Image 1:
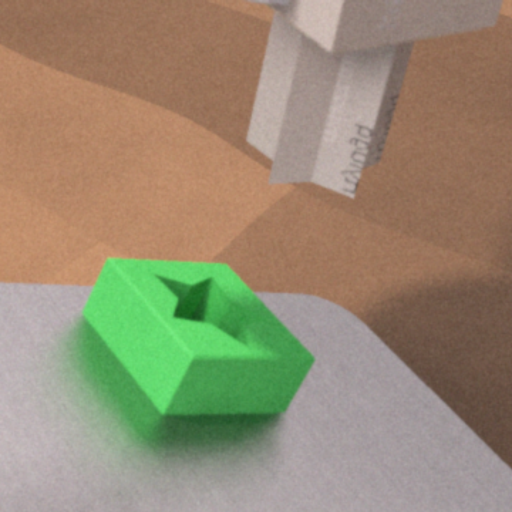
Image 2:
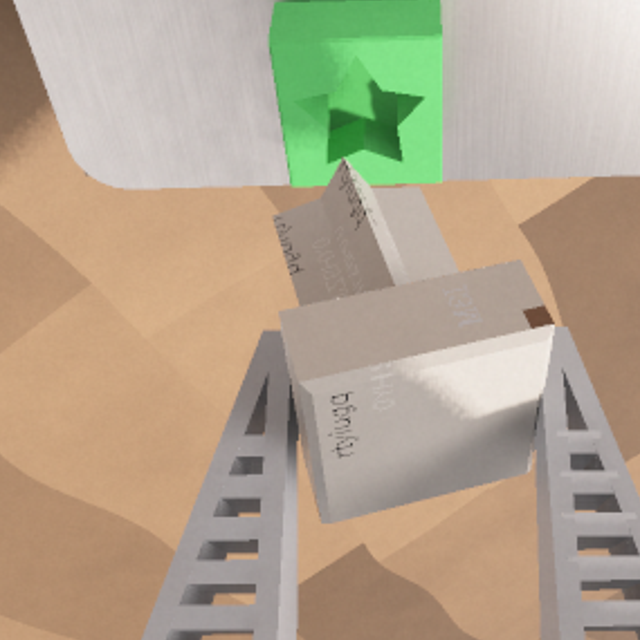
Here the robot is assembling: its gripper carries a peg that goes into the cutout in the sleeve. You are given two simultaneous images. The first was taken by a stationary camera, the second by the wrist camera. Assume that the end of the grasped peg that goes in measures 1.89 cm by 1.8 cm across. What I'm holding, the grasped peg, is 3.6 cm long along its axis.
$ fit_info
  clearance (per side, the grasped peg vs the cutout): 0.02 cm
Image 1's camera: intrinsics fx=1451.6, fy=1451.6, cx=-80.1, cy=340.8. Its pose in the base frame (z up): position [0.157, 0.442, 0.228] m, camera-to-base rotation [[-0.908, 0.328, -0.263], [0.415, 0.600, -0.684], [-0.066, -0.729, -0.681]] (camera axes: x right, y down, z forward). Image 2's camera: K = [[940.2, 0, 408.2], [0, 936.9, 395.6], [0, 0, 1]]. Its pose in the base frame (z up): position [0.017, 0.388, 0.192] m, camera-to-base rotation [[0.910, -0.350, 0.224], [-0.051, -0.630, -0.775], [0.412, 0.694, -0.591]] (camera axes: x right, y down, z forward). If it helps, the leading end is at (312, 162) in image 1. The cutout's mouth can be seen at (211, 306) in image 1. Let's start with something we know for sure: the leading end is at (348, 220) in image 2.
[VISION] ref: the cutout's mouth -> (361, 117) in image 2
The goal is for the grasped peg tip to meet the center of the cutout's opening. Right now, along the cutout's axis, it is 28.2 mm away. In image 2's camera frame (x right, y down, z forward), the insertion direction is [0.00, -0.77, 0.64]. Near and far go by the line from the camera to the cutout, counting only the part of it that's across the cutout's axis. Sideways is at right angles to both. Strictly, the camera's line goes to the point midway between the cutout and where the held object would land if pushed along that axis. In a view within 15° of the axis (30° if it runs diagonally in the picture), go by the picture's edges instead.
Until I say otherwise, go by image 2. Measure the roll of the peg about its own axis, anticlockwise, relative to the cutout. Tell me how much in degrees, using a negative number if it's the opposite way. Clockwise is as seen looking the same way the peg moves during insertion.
-1
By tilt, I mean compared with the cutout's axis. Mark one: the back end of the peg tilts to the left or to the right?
right
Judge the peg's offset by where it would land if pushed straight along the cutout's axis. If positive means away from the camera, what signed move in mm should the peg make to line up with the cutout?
+3.8 mm
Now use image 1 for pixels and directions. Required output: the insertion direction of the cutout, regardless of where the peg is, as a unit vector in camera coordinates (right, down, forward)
[-0.31, 0.79, 0.52]
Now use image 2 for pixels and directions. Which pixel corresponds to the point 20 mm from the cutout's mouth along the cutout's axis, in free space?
(357, 203)
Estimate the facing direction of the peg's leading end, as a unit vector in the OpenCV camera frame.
[-0.28, -0.75, 0.60]
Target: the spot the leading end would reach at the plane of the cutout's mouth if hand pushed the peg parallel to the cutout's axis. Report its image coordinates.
(355, 95)
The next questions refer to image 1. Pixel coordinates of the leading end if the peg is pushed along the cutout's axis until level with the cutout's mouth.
(227, 321)
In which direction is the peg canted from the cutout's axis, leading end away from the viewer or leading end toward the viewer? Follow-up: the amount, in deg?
11° away
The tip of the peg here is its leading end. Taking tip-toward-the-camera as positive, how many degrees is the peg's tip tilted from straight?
-11 degrees
